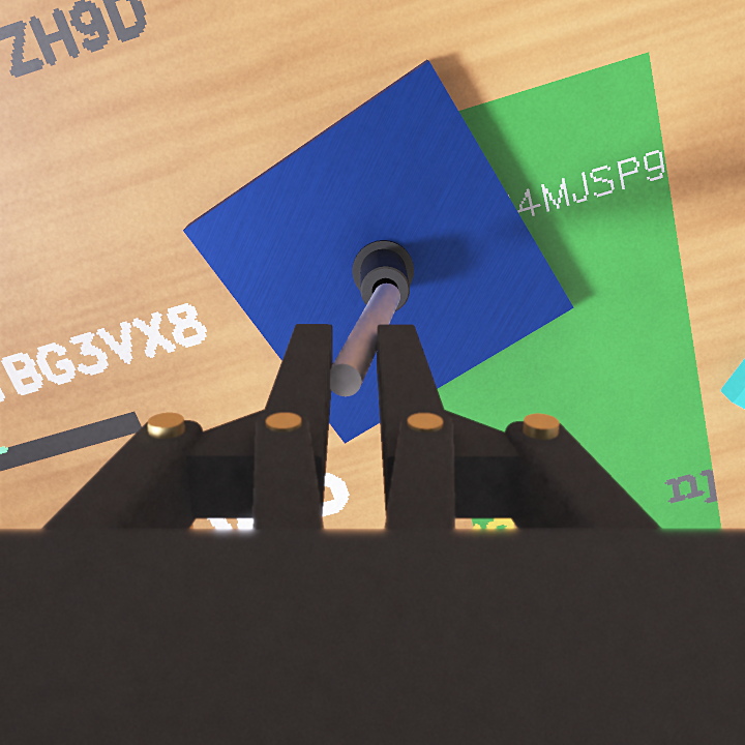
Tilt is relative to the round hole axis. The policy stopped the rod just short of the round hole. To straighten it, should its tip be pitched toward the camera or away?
Its tip should be pitched toward the camera.
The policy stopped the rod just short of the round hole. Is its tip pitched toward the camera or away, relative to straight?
Its tip is pitched away from the camera.
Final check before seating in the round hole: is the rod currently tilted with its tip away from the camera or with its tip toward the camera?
It is tilted with its tip 2° away from the camera.
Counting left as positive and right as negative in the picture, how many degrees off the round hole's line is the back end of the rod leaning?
10°
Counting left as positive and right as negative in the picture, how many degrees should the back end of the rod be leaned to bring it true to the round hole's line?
-10°
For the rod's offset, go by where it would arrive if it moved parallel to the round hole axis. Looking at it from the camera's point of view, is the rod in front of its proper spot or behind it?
front
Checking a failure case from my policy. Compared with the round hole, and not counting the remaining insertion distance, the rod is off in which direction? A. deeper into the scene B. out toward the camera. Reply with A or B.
B
